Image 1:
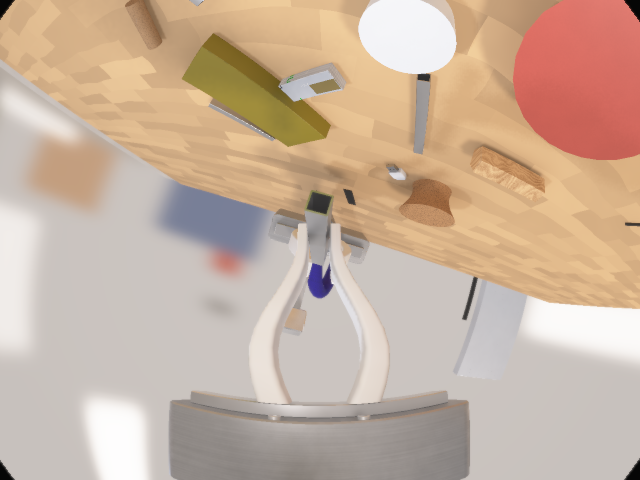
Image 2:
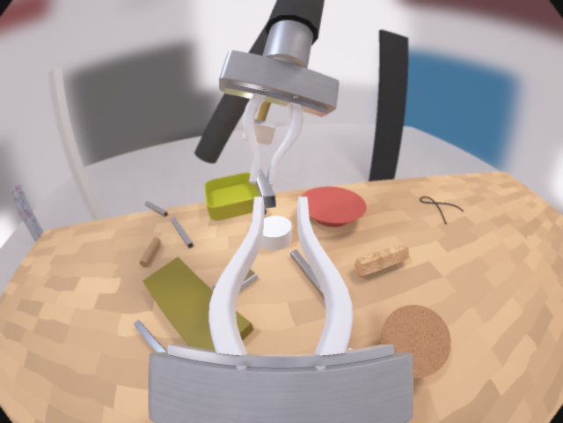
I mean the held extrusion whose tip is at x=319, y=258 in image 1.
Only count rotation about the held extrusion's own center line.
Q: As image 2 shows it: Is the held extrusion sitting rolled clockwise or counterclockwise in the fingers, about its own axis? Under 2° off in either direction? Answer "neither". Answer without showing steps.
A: counterclockwise

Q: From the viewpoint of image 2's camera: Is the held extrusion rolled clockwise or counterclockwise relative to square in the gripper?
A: counterclockwise
